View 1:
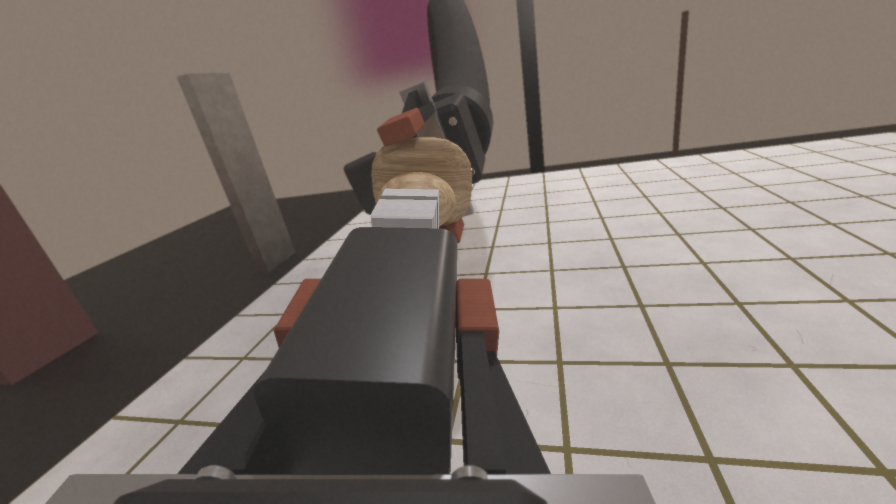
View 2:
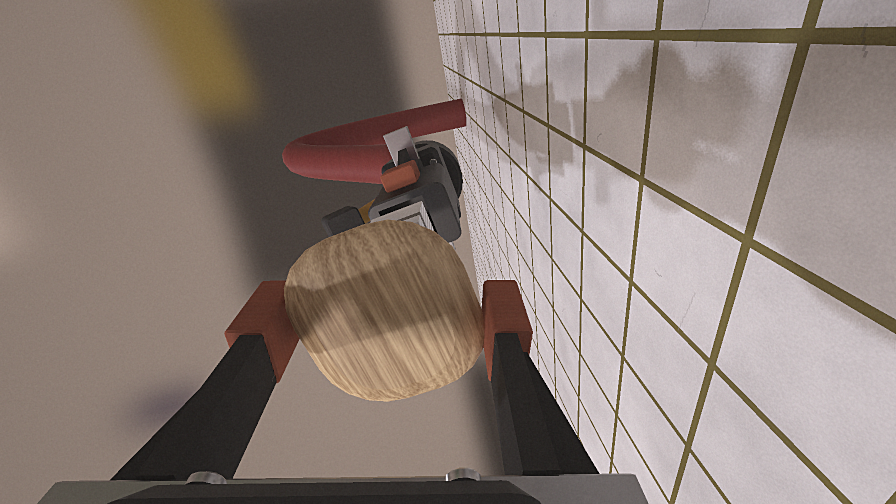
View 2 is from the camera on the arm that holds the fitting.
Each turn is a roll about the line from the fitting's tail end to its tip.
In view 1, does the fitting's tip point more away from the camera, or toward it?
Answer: toward
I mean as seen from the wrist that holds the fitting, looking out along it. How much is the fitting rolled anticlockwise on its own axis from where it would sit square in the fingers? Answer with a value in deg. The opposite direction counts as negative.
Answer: 21
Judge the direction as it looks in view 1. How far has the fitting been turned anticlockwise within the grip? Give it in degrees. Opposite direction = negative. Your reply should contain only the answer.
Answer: -21
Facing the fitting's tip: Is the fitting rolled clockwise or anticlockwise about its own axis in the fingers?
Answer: clockwise
